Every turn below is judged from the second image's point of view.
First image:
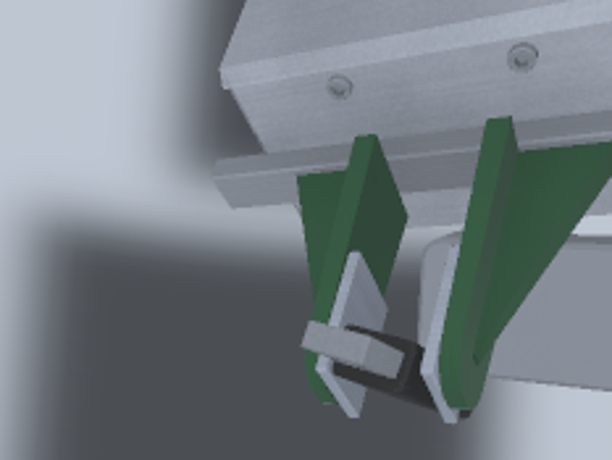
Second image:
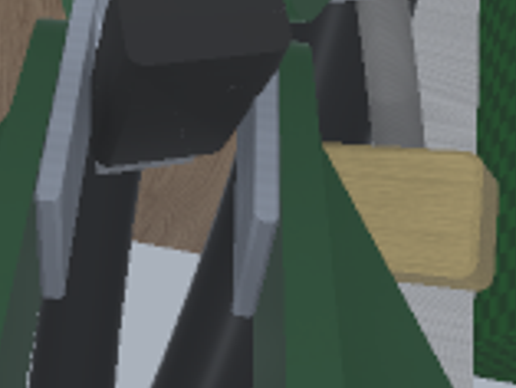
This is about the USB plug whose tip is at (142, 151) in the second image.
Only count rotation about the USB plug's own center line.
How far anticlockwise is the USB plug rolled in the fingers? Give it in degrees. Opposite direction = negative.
15
